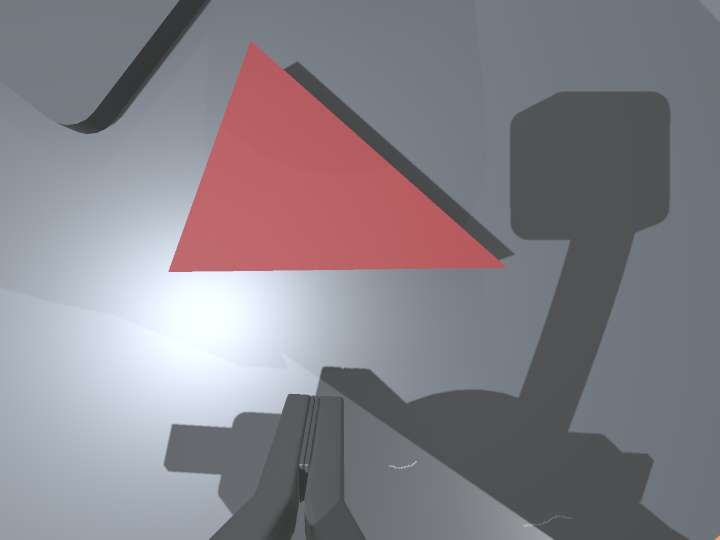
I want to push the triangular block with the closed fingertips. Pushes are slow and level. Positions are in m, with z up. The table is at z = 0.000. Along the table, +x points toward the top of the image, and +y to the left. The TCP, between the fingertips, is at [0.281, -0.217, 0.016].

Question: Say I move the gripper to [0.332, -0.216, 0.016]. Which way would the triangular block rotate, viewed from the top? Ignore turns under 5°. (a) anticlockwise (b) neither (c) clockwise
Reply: b

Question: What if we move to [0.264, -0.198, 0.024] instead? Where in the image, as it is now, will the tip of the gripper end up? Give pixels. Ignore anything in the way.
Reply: [234, 491]

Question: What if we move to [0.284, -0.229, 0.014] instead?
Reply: [358, 400]

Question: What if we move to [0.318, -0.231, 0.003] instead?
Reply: [366, 270]

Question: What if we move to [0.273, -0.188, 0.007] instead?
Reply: [215, 430]
